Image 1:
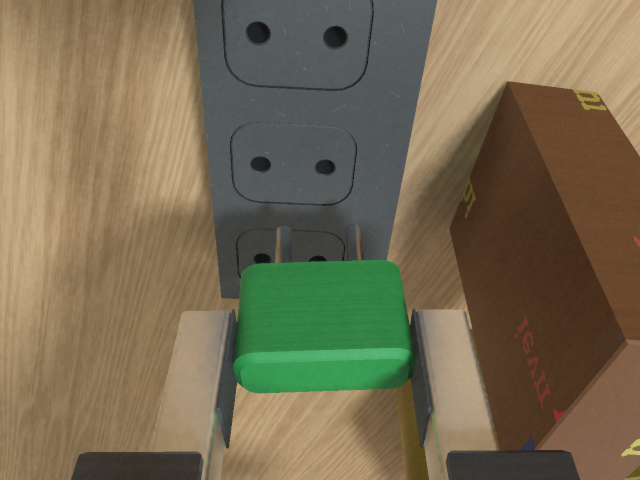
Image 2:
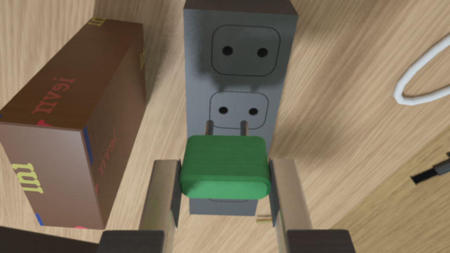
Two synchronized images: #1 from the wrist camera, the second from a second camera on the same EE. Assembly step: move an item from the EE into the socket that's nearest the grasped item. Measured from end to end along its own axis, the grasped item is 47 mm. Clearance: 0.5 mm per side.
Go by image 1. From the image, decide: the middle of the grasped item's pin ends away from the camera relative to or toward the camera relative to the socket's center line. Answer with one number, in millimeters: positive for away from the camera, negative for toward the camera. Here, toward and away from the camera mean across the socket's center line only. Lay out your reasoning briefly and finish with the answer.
Image 1: leading end at (318, 229), socket at (293, 166)
Image 2: leading end at (227, 122), socket at (238, 111)
Let g be the gap along the axis, d the offset away from image 1's camera, and s the offset to the right in image 1
s ≈ 7.7 mm
In image 1 it looks 16.8 mm out along the axis: 0.6 g + 0.8 d - 0.03 s = 16.8
In image 2 it looks 5.9 mm out along the axis: 0.6 g - 0.79 d - 0.11 s = 5.9
Solving: g = 19.8 mm, d = 6.5 mm
=> 6.5
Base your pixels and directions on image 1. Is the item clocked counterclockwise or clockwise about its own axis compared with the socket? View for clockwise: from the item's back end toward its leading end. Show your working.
Across its leading end, its midline runs from (276, 230) to (359, 228)
Matched to the socket, that would run from (276, 228) to (359, 229)
So it's rolled about 4° counterclockwise
=> Counterclockwise
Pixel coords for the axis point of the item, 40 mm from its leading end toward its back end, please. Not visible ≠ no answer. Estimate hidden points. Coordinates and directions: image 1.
(323, 349)
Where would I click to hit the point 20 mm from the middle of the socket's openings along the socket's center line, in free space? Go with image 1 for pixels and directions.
(290, 211)
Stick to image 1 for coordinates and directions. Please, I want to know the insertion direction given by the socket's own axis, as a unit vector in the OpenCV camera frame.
[0.00, -0.70, 0.72]
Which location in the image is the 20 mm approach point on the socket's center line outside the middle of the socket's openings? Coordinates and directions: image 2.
(239, 131)
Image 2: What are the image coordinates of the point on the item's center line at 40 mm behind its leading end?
(224, 177)
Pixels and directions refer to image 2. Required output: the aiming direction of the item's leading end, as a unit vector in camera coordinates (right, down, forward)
[0.03, -0.63, 0.78]
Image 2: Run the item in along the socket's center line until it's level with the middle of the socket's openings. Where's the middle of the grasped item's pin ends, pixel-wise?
(226, 102)
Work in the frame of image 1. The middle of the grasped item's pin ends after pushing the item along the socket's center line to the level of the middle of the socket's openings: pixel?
(318, 184)
